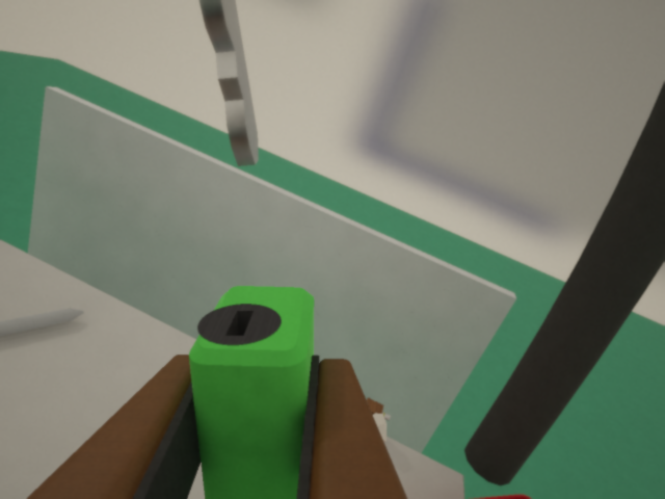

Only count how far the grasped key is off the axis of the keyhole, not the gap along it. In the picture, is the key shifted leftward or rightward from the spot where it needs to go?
It's shifted rightward.

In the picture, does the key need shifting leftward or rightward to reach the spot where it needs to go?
It needs shifting leftward.

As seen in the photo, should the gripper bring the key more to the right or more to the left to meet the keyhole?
It should bring it more to the left.

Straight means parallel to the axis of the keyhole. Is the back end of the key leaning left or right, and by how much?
Left, 8°

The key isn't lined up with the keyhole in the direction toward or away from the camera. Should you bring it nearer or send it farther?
Farther

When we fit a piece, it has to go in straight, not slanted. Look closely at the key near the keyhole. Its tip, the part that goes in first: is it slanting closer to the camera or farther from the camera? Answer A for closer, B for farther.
B
